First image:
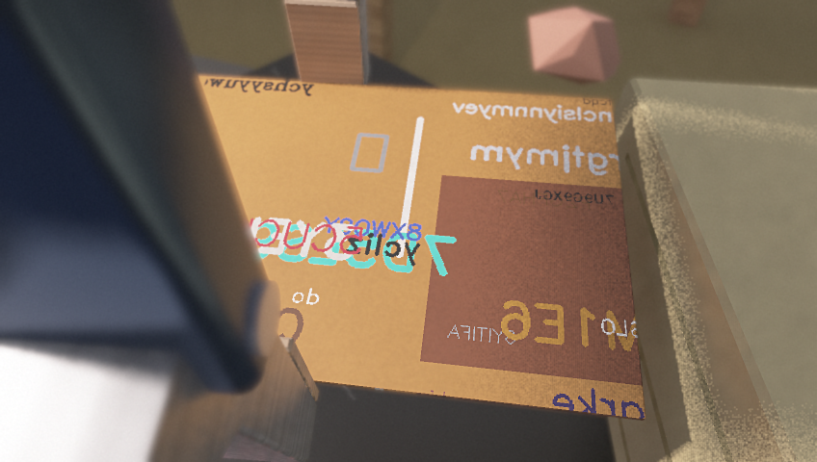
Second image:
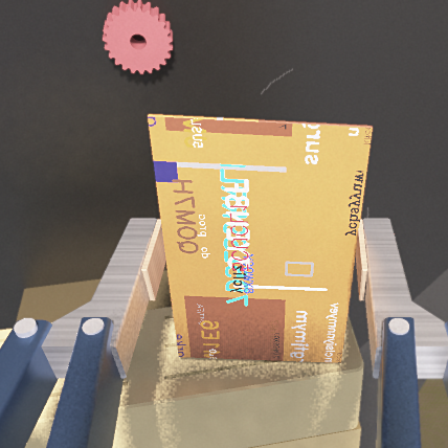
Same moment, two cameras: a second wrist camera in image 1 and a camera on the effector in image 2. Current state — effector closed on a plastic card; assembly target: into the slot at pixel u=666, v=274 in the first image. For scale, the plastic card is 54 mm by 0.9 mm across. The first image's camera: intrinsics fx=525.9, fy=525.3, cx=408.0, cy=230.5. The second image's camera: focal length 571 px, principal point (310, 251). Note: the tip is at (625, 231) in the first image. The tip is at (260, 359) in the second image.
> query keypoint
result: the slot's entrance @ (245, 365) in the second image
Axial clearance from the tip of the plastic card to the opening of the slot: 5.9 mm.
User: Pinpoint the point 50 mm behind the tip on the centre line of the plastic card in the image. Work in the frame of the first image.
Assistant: (297, 204)
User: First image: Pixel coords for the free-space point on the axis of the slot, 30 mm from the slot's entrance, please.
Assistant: (460, 259)
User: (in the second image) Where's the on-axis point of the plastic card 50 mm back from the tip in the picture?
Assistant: (260, 239)
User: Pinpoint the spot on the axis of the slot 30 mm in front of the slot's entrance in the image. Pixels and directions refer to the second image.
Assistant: (238, 304)
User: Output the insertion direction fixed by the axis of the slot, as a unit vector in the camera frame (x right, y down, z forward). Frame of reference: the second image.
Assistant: [0.00, 0.75, 0.66]
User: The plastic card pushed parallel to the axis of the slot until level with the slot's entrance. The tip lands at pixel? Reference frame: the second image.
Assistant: (261, 370)
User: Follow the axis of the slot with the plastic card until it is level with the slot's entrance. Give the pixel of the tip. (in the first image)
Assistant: (666, 234)
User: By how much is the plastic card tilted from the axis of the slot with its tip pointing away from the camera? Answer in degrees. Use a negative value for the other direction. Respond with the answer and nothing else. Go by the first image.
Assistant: -4.6
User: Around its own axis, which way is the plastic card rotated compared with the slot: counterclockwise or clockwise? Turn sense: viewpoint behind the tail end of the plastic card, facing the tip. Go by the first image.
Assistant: clockwise
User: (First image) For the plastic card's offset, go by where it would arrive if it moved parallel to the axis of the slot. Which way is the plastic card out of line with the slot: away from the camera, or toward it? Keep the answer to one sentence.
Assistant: It is out of line away from the camera.
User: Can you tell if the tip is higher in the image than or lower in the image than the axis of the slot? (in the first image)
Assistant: higher
